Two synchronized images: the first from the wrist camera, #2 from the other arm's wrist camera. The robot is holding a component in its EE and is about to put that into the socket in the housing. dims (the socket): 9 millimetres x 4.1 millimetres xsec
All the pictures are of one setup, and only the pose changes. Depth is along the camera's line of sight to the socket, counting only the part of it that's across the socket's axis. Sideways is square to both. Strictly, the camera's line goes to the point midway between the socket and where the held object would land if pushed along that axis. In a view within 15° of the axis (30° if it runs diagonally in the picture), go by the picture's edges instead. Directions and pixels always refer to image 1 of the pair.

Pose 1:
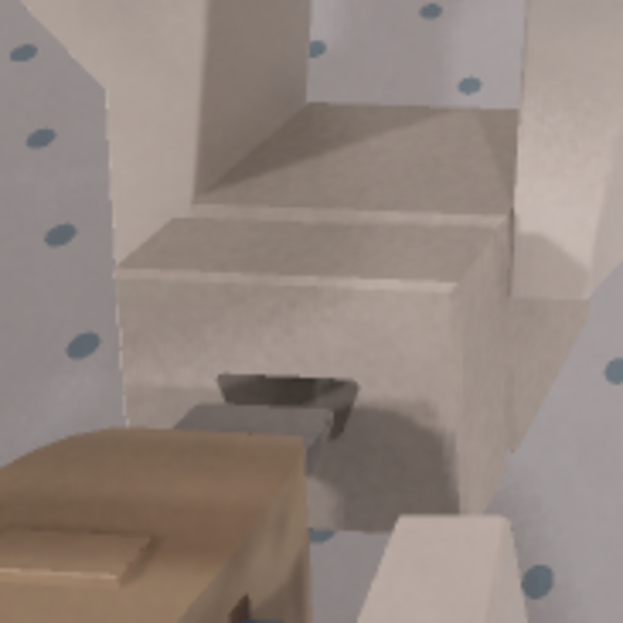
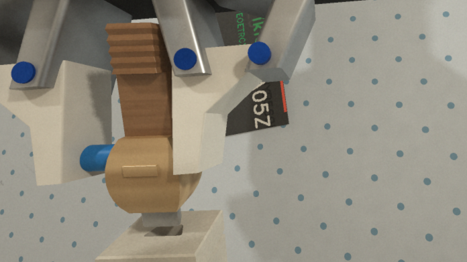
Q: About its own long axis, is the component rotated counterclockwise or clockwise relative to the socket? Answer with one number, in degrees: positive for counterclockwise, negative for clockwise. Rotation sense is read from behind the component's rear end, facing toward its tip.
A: 0

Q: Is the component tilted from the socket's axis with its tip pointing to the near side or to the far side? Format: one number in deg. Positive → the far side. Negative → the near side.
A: 0

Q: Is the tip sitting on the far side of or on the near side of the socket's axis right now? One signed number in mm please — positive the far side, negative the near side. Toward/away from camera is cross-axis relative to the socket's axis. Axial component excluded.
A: 0.0
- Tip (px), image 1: (266, 434)

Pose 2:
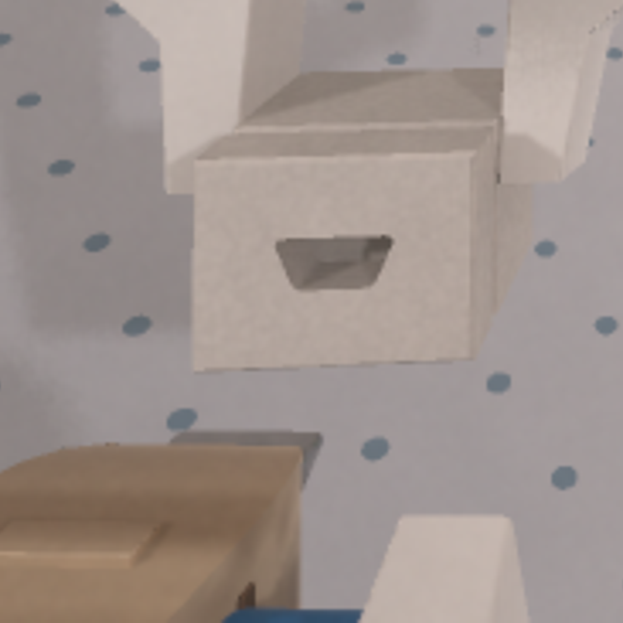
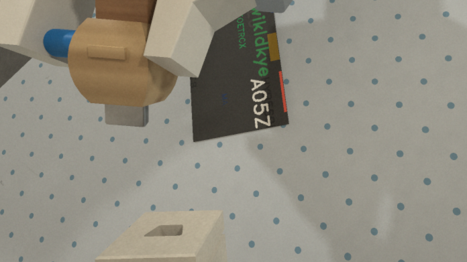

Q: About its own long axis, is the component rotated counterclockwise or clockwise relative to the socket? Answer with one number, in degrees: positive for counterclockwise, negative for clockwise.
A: 0

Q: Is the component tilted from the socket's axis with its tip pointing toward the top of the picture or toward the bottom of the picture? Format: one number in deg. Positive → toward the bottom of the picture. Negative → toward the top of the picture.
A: 0

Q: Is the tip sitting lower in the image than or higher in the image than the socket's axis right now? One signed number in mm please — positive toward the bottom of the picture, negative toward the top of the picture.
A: -0.5
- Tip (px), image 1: (251, 462)

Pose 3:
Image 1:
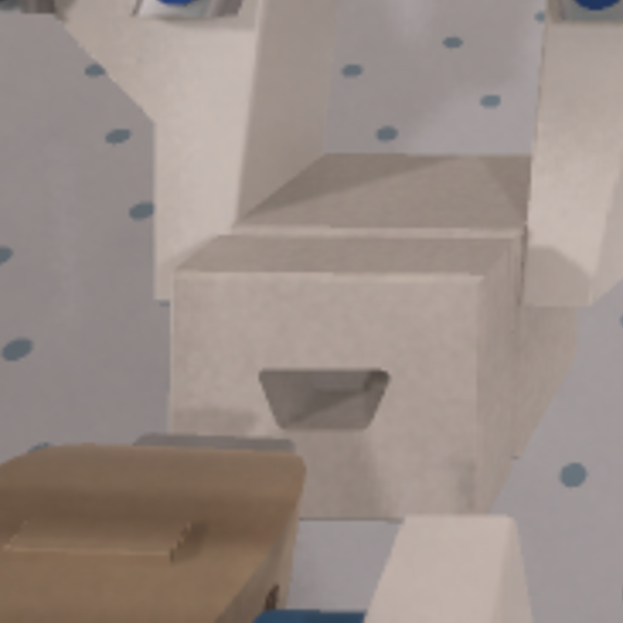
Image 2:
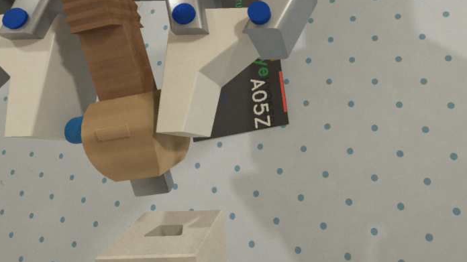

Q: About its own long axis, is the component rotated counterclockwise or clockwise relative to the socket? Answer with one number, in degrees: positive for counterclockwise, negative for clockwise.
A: -7

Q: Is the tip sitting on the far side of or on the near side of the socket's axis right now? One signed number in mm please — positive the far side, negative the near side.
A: -1.4
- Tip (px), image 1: (215, 467)

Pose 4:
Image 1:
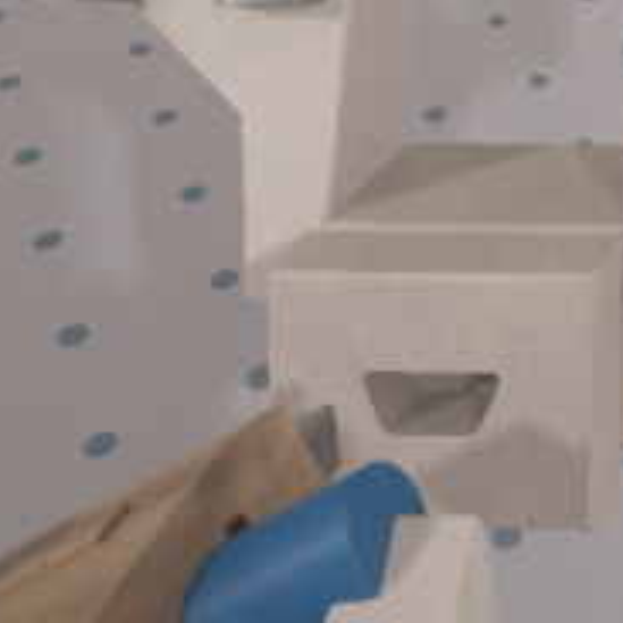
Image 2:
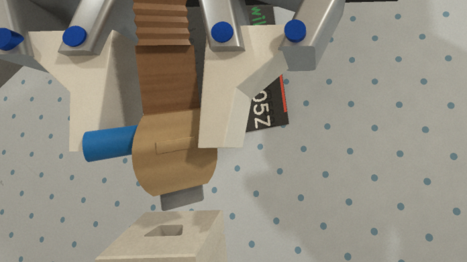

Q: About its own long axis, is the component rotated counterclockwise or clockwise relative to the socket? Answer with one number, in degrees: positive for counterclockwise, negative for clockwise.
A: 29

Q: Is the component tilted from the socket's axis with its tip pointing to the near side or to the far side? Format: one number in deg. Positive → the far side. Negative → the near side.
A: 0
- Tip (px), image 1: (284, 461)

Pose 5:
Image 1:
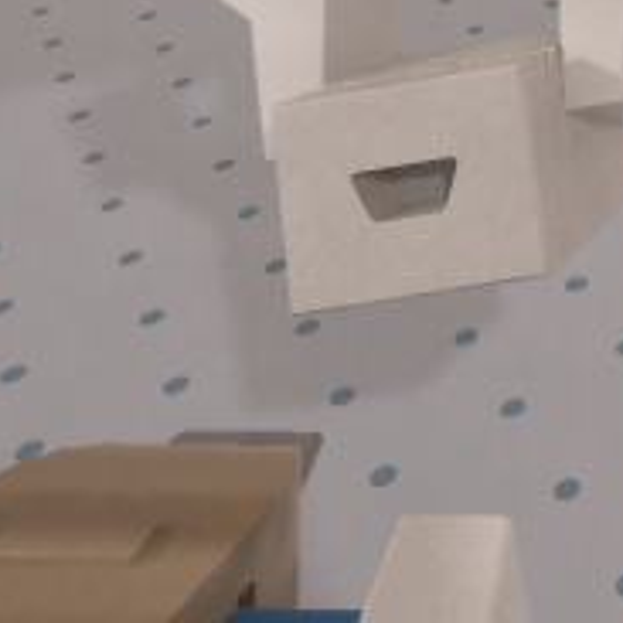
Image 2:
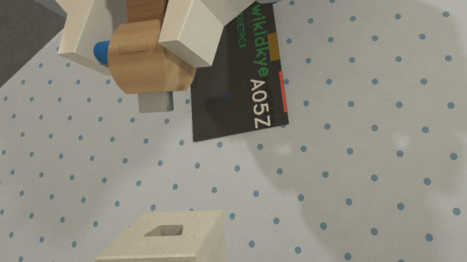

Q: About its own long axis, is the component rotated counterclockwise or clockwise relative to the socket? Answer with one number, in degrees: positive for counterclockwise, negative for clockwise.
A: -11

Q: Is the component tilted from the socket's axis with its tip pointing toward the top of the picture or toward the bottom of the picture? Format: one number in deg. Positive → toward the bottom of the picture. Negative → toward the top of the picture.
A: -7

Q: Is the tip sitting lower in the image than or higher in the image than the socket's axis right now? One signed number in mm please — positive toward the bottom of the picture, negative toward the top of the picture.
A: 7.7
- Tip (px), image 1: (251, 462)

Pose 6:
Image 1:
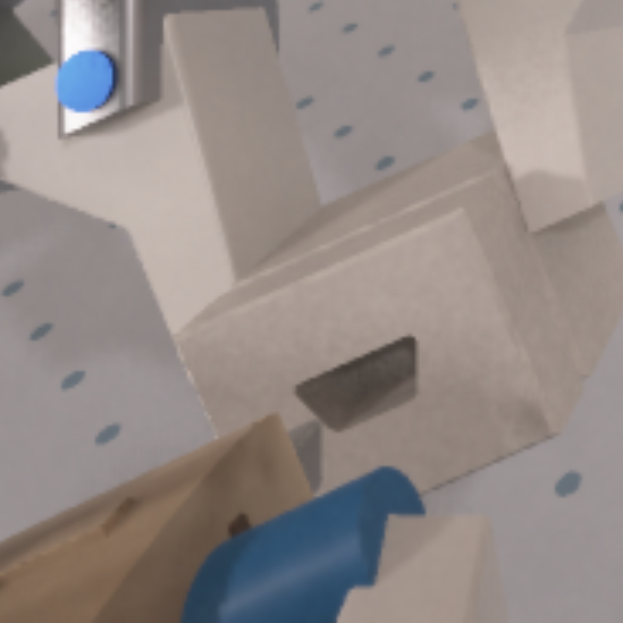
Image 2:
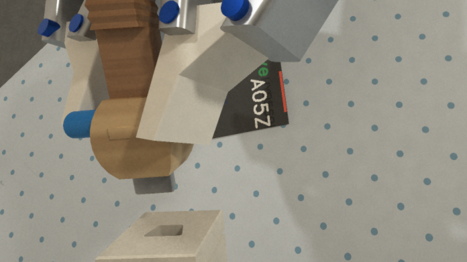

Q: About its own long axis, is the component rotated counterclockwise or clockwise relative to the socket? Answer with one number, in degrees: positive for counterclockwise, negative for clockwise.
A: 1

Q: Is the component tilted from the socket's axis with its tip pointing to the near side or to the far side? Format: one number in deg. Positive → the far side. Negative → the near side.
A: 3

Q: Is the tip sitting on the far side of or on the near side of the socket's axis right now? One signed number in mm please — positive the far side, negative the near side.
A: -0.3
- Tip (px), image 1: (265, 476)
